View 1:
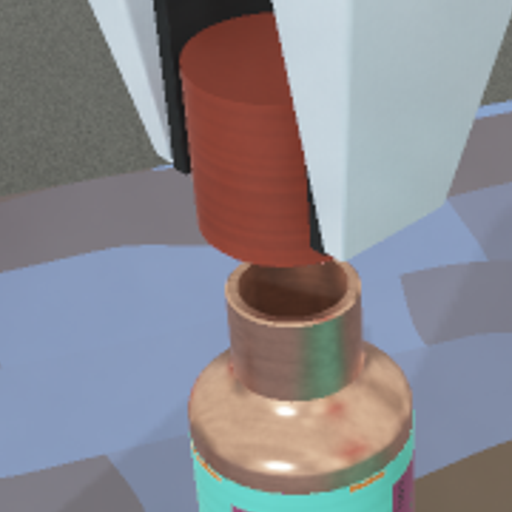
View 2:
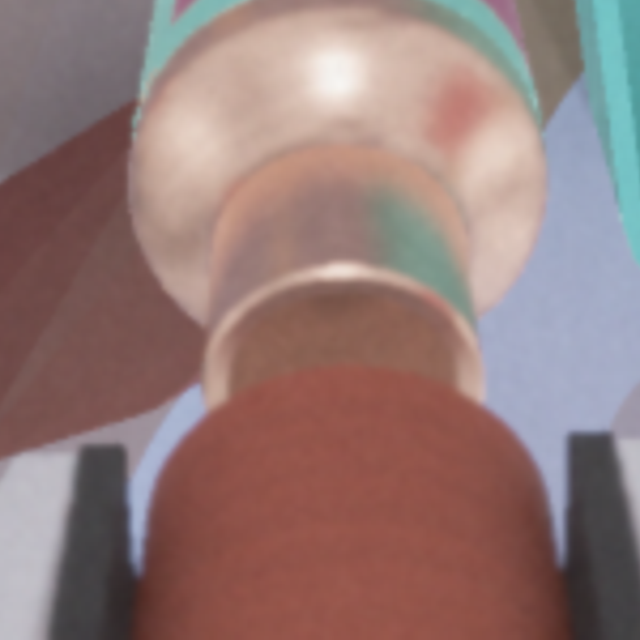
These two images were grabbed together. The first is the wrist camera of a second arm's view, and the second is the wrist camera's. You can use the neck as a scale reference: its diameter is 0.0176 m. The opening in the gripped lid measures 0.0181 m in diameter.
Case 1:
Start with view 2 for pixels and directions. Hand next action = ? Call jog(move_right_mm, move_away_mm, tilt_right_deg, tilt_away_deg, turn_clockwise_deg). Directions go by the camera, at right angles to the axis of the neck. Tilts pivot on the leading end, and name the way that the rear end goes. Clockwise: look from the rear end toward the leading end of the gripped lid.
jog(-0.1, 0.0, 0, 0, 0)

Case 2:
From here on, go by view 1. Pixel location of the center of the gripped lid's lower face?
x=289, y=216

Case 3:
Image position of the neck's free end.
x=293, y=284

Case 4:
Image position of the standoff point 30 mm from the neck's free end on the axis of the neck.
x=279, y=74

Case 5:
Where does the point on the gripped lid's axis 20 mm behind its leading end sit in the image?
x=279, y=71

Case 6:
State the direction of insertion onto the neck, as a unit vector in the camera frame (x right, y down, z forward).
[-0.03, 0.75, 0.66]

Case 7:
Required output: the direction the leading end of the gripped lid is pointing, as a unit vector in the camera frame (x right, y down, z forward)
[-0.03, 0.75, 0.66]

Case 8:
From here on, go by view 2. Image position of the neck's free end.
x=343, y=389

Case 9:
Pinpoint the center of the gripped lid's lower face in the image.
x=348, y=528

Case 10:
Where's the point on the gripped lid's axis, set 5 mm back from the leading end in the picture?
x=350, y=606

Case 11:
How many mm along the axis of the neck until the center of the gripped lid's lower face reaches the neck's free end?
10.4 mm

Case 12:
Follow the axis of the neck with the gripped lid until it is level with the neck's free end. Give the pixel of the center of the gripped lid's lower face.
x=345, y=390

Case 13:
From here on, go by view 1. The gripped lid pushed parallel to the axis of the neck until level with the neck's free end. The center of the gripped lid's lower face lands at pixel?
x=293, y=284

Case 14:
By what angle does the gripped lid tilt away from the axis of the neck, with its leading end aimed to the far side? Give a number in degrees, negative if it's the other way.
0
